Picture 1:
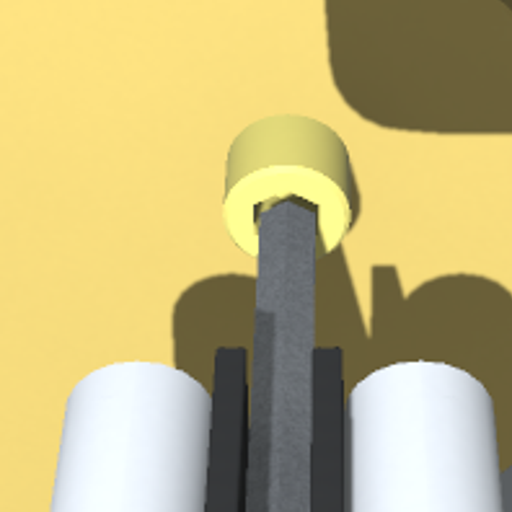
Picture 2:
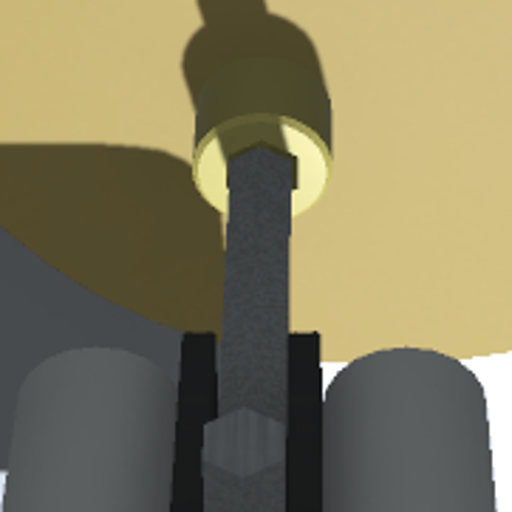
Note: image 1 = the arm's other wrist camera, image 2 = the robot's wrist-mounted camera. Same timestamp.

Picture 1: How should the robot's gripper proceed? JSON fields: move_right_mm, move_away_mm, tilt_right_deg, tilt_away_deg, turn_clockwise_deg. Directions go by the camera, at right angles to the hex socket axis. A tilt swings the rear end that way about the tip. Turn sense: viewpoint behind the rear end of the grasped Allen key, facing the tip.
{"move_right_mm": -0.1, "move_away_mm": -0.2, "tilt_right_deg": 0, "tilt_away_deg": 0, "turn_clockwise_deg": 0}
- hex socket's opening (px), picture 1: (286, 219)
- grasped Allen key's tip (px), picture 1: (287, 223)
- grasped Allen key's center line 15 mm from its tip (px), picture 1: (283, 369)
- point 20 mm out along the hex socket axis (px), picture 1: (280, 418)
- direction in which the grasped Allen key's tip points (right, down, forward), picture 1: [0.00, -0.52, 0.86]
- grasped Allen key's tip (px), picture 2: (260, 171)
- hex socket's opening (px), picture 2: (262, 172)
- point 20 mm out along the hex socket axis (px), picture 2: (255, 394)
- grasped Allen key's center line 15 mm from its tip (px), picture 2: (256, 331)
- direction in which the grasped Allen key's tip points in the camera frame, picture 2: [0.00, -0.52, 0.85]
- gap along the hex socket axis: 0 mm
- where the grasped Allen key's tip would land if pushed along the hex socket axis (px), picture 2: (260, 170)
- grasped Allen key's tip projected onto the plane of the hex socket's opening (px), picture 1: (287, 221)
